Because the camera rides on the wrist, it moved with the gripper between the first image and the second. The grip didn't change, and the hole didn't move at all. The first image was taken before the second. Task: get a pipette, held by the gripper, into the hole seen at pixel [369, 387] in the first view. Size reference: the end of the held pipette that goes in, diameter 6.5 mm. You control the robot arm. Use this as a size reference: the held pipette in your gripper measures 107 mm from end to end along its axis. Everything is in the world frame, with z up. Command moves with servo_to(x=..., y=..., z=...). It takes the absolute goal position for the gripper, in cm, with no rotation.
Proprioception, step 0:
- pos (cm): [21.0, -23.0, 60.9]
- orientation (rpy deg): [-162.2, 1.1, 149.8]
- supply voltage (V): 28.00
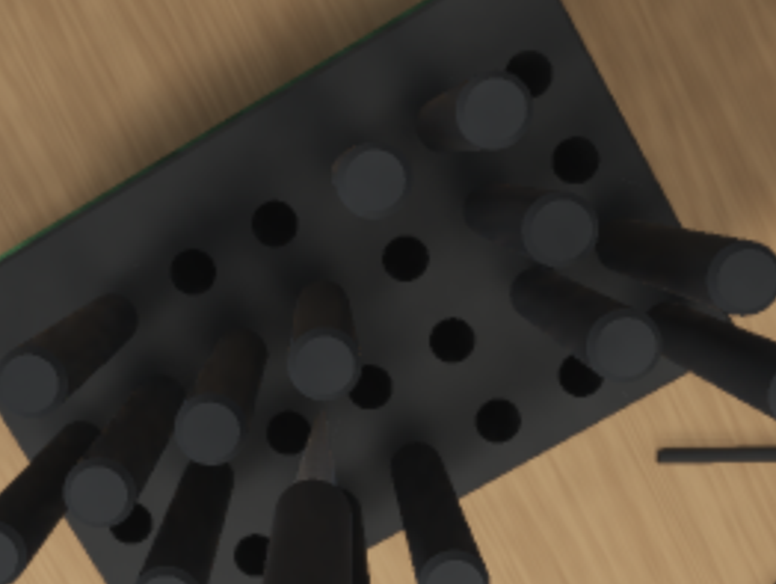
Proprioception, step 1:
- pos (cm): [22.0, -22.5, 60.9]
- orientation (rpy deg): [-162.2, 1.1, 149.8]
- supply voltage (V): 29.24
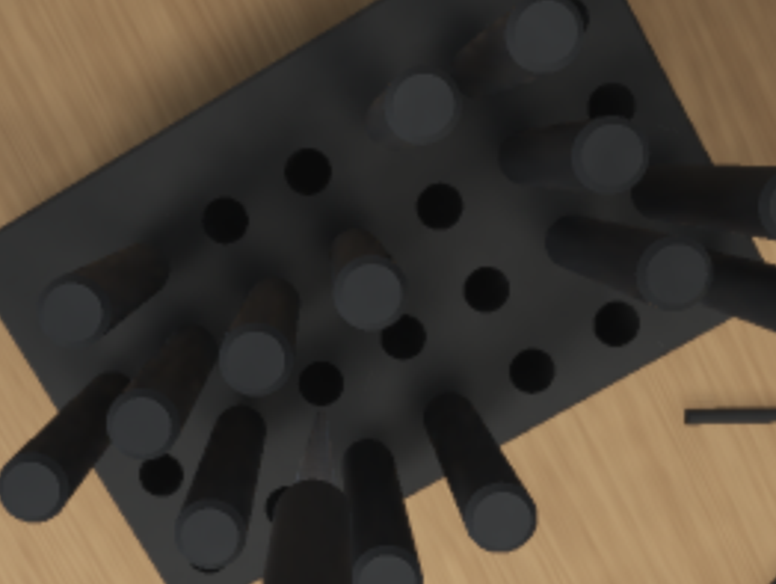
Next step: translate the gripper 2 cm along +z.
servo_to(x=22.0, y=-22.5, z=62.9)
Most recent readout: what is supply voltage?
29.24 V
